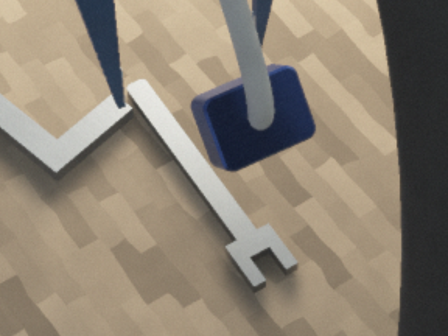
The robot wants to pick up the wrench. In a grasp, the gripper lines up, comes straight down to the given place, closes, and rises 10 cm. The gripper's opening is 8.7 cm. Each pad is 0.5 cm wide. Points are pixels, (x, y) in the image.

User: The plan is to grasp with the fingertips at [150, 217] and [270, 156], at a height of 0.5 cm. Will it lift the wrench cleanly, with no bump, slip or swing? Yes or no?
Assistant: Yes
